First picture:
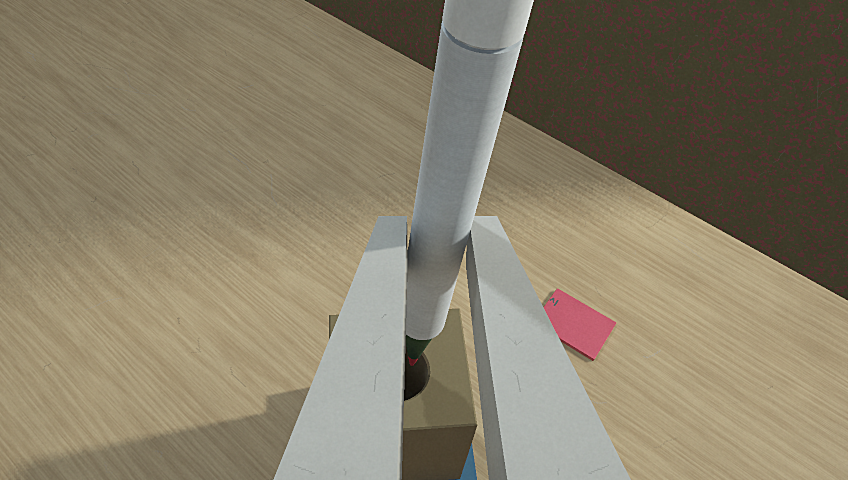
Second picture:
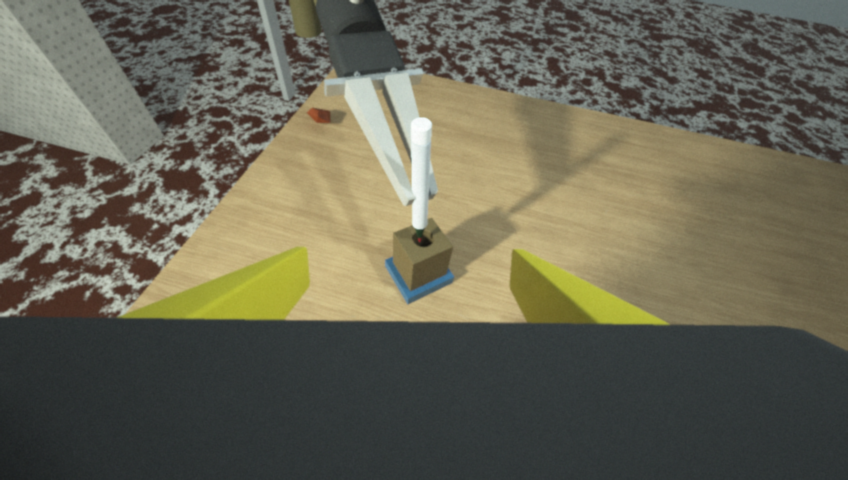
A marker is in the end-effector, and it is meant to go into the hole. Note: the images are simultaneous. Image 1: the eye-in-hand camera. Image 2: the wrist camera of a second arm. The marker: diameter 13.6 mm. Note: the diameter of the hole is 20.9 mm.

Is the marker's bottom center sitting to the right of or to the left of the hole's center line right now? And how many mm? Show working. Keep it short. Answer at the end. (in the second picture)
Bottom at (419, 241), hole at (423, 238)
Gap along the axis ≈ 0.2 mm
Pushed straight in, it lands at (419, 241)
Its miss has a component of 3.4 px left
Scale that way ≈ 1.01 px/mm
Offset = 3.4 / 1.01 = 3.4 mm
So: left, 3.4 mm

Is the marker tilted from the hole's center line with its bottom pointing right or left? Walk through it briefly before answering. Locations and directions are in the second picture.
Bottom at (419, 241)
50 mm back along its center line: (420, 208)
If it were straight, that would be at (423, 207)
The difference has a component of 3.1 px left
At about 1.15 px/mm, that's 3.1 / 1.15 = 2.7 mm
Its top leans asin(2.7 / 50) = 3° that way, so its bottom points right
So: right

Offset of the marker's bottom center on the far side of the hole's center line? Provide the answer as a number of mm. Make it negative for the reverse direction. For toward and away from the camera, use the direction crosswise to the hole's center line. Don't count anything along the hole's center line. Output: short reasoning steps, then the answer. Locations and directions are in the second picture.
The second picture: bottom at (419, 241), hole at (423, 238)
The first picture: bottom at (411, 363), hole at (395, 370)
Let g be the gap along the axis, d the offset away from the second picture's camera, and s the offset to the right in the second picture
s ≈ -3.3 mm
In the second picture it looks -3.6 mm out along the axis: 0.6 g + 0.8 d + 0.01 s = -3.6
In the first picture it looks 2.2 mm out along the axis: 0.44 g - 0.78 d + 0.44 s = 2.2
Solving: g = 0.2 mm, d = -4.6 mm
So: -4.6

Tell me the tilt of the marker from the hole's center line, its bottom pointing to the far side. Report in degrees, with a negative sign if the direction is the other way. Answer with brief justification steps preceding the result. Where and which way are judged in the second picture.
Bottom at (419, 241)
50 mm back along its center line: (420, 208)
If it were straight, that would be at (423, 207)
The difference has a component of 1.0 px to the near side
At about 0.87 px/mm, that's 1.0 / 0.87 = 1.1 mm
Its top leans asin(1.1 / 50) = 1° that way, so its bottom points to the far side
So: 1

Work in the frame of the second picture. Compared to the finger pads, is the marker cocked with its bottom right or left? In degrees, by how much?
right, 6°
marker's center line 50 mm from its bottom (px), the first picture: (430, 278)
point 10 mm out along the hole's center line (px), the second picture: (424, 232)
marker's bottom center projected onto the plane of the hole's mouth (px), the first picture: (411, 364)
